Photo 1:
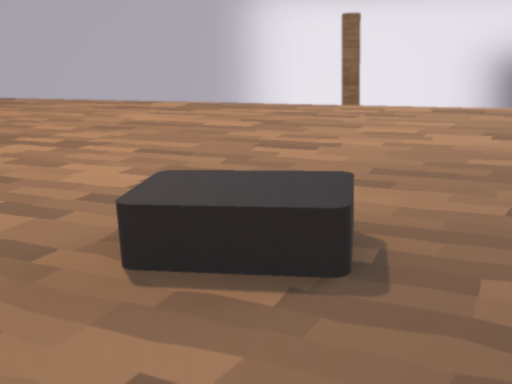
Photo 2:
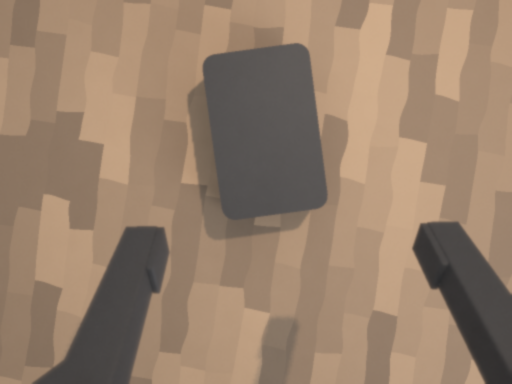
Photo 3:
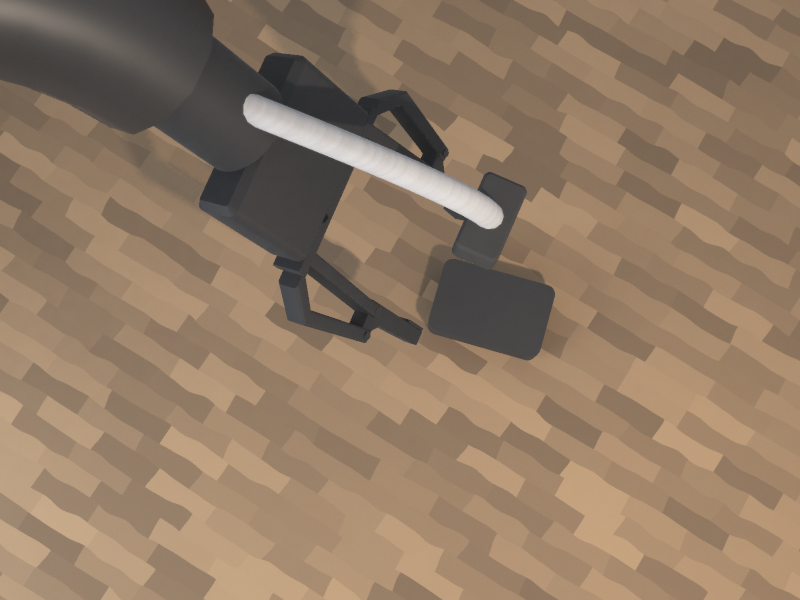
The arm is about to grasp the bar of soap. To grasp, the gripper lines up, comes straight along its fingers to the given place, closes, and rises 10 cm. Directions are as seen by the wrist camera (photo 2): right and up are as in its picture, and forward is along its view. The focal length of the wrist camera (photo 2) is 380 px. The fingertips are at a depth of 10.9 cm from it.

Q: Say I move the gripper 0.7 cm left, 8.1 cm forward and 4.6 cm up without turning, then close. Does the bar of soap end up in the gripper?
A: Yes.
